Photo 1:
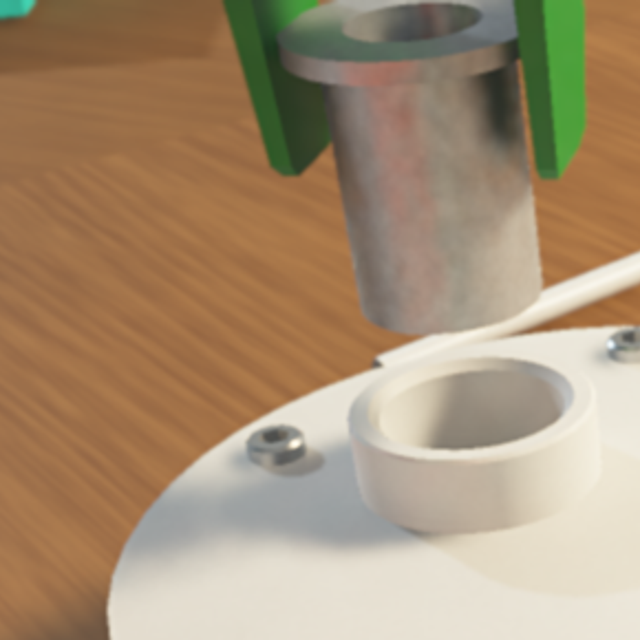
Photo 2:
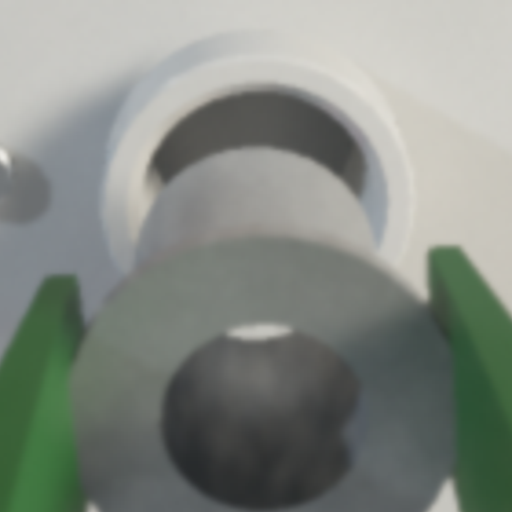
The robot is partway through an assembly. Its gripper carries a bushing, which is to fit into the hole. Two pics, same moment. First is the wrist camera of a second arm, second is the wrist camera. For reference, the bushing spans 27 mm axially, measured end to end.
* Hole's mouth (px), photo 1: (471, 401)
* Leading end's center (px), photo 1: (451, 296)
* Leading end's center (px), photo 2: (255, 261)
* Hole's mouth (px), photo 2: (257, 208)
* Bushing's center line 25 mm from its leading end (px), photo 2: (263, 407)
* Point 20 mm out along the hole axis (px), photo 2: (266, 302)
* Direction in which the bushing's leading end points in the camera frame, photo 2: [0.00, -0.35, 0.94]
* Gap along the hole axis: 11.8 mm
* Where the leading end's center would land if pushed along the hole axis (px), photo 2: (250, 209)
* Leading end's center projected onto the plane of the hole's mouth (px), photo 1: (465, 401)
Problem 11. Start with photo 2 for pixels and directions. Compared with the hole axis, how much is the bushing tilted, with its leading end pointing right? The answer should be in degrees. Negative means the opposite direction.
1
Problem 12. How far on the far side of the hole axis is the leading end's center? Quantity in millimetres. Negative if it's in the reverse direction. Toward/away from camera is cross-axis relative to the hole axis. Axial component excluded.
0.1
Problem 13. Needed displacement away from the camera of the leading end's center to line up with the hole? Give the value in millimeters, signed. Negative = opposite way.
-0.1
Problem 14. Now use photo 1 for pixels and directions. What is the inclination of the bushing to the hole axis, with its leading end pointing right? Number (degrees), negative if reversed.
1
